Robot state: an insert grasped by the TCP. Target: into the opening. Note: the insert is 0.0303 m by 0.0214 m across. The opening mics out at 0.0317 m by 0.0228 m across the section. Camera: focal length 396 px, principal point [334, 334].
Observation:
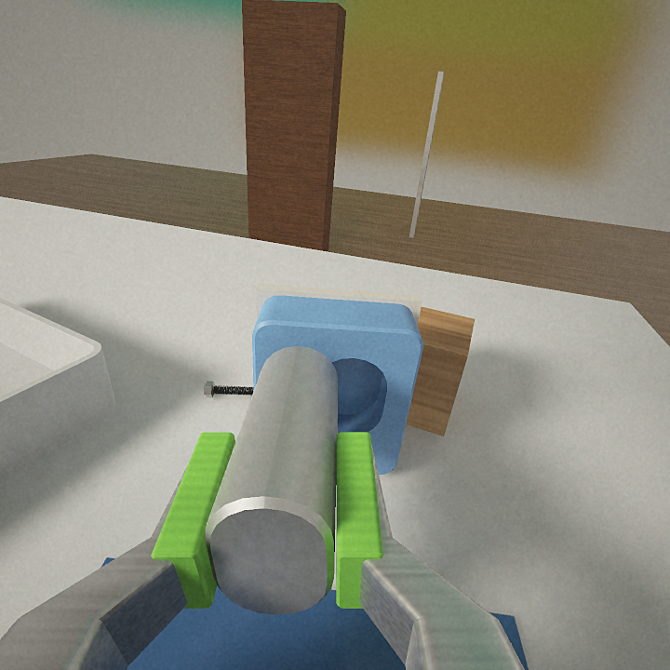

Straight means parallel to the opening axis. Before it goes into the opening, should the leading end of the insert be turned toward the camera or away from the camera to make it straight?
toward
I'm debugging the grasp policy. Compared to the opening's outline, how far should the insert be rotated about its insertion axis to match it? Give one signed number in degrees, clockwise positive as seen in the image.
5°
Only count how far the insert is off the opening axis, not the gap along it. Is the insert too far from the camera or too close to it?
Too close to the camera, by 9 mm.
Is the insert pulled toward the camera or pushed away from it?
pulled
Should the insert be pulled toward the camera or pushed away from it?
pushed
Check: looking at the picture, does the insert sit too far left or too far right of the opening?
Too far left
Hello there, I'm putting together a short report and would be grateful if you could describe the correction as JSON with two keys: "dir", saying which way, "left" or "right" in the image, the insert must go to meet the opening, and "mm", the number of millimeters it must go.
{"dir": "right", "mm": 15}
